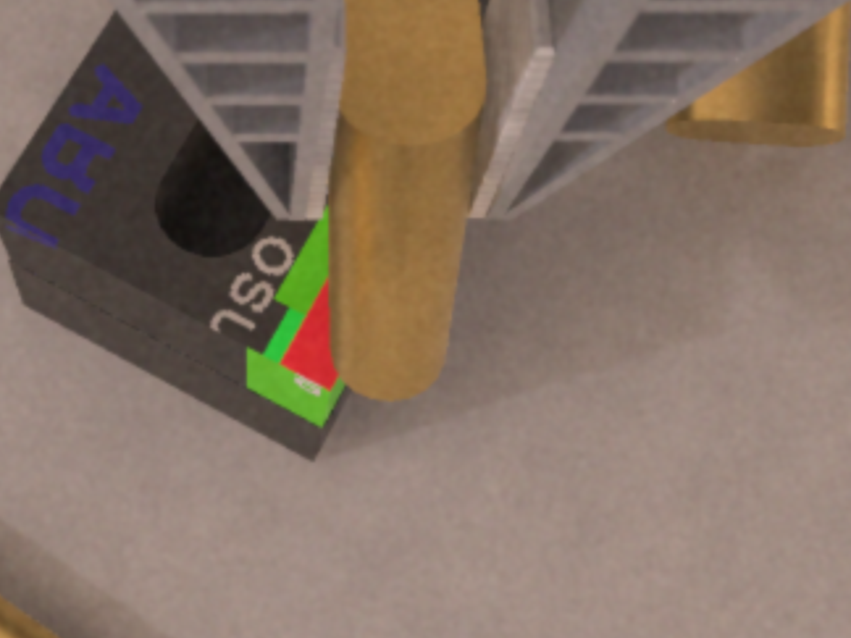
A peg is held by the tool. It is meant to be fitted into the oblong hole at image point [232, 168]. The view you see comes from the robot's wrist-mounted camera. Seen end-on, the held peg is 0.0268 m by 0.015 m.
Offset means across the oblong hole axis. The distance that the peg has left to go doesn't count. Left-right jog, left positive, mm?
23 mm
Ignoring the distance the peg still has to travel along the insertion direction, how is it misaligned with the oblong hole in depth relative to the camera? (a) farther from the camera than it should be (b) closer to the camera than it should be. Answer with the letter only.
b
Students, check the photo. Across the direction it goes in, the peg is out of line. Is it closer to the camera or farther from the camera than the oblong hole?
Closer
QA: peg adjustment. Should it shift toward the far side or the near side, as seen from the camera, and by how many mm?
Far side, 19 mm
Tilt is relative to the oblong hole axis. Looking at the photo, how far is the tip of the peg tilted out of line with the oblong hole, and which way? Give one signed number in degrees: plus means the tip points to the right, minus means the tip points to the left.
4°
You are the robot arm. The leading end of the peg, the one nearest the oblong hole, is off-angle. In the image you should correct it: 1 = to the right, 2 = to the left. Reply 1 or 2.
2
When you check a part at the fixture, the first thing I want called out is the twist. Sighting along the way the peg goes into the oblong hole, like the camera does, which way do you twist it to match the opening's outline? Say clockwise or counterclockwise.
clockwise
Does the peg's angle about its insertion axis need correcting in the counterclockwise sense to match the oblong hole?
No.
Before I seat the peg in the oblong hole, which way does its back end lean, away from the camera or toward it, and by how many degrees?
Away from the camera, by 11 degrees.
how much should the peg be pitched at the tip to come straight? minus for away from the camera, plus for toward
-11°
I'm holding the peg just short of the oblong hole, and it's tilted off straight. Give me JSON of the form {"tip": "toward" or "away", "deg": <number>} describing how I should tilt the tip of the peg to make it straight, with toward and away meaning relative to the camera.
{"tip": "away", "deg": 11}
